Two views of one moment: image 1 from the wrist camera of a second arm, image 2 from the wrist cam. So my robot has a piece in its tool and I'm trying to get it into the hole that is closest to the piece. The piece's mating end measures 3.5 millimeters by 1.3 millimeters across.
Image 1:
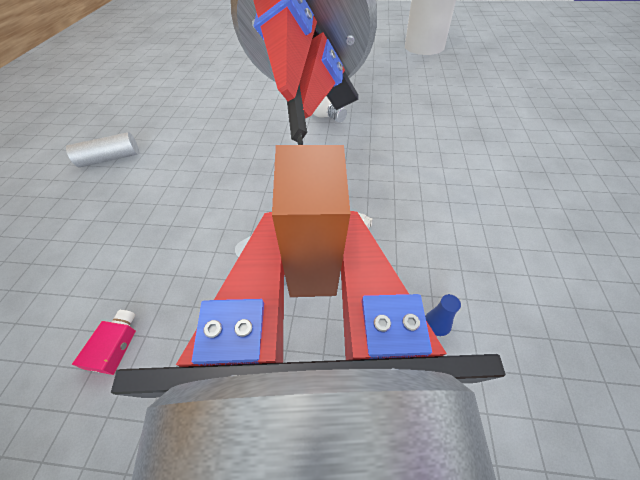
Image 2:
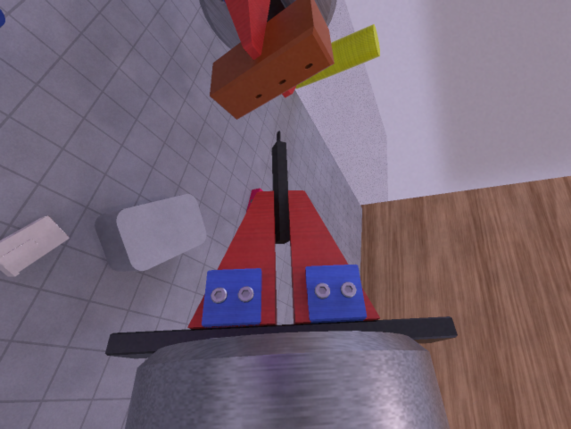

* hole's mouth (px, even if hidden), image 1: (301, 194)
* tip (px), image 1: (300, 146)
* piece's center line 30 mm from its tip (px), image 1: (294, 105)
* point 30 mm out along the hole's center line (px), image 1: (301, 138)
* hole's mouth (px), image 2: (282, 82)
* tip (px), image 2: (278, 132)
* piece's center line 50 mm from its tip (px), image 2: (282, 239)
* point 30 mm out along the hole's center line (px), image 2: (284, 129)
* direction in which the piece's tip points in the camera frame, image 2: [-0.04, -0.95, 0.30]
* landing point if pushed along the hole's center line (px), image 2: (276, 86)
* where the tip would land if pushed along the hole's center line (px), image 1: (300, 200)
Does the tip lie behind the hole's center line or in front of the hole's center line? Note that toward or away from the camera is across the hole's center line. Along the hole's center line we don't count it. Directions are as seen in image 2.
behind
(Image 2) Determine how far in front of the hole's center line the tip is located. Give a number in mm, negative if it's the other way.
-2.4
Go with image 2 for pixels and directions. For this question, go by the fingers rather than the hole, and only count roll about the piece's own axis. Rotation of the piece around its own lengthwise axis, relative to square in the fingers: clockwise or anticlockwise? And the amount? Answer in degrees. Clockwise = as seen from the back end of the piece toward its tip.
Hard to tell from this view: probably between 40° clockwise and 8° clockwise. A closer look or another angle would help.
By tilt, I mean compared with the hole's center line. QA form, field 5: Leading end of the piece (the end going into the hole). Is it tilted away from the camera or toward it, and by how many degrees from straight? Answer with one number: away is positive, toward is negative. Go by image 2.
-7°
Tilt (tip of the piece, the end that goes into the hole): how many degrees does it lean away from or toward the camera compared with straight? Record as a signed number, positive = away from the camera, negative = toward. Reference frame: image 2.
-7°
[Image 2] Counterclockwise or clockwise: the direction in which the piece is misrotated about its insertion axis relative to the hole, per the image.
counterclockwise
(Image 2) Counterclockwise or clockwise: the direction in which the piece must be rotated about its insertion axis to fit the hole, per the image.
clockwise
